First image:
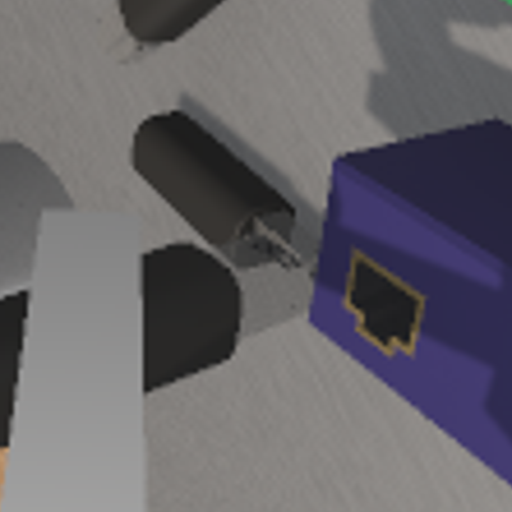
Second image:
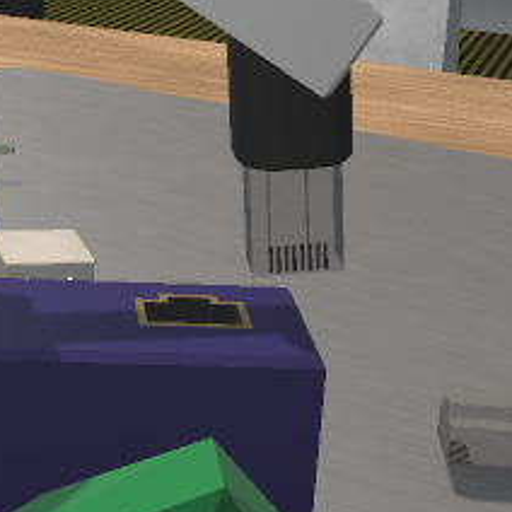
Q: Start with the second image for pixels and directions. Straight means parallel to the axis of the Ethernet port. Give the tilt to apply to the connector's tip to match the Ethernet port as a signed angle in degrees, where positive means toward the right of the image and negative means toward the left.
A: -6°

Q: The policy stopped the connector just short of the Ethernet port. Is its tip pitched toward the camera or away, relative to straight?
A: Its tip is pitched away from the camera.

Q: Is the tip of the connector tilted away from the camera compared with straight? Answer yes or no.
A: yes

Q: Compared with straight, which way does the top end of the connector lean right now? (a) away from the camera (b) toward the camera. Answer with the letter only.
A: b

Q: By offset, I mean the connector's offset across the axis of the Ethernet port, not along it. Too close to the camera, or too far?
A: Too far.

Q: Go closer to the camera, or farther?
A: Closer.

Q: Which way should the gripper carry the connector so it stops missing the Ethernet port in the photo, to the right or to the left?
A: It should carry it to the left.

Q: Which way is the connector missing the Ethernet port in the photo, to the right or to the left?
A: It's missing it to the right.

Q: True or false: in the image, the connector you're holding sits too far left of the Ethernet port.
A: False
